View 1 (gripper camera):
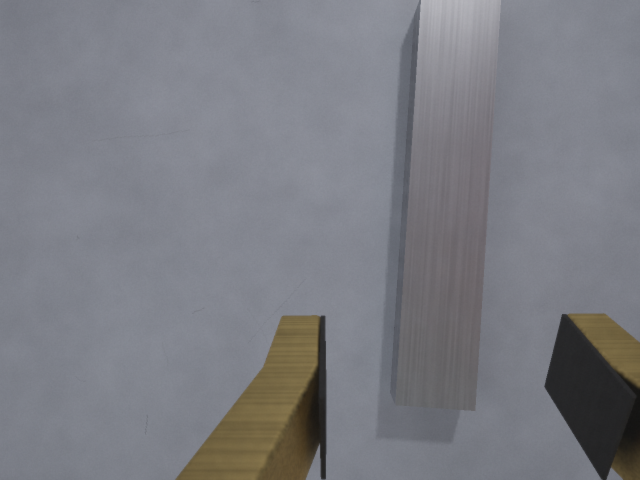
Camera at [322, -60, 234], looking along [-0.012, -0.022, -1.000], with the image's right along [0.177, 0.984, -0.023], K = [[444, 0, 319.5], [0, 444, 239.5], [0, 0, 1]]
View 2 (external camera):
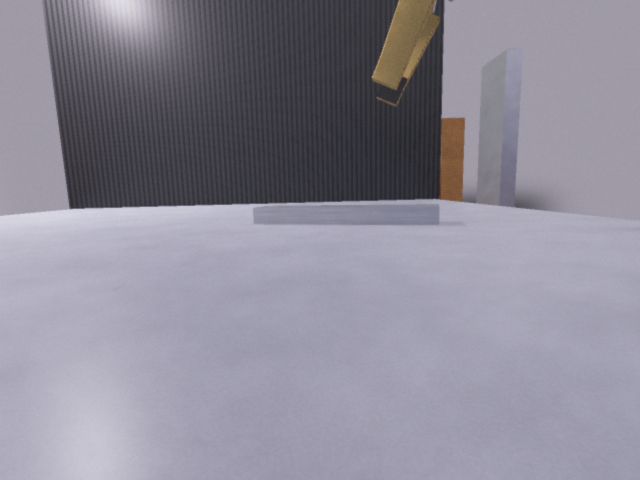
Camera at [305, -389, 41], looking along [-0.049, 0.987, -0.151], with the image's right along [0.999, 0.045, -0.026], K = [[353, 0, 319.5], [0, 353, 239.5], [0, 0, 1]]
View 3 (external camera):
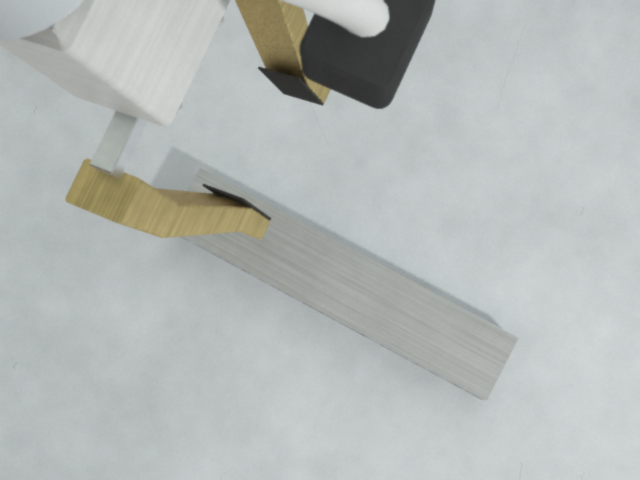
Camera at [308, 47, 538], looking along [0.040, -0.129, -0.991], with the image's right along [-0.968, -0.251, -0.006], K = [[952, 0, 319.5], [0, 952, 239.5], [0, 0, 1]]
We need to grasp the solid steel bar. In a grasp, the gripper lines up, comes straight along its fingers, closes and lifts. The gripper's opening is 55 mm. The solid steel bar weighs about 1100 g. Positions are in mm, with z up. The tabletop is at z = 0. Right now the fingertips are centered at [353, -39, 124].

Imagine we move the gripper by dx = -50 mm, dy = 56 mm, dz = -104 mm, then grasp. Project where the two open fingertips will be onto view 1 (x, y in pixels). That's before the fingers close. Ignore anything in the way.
[425, 175] and [541, 173]

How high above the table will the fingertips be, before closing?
20 mm

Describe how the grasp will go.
A finger hits the solid steel bar on the way in.
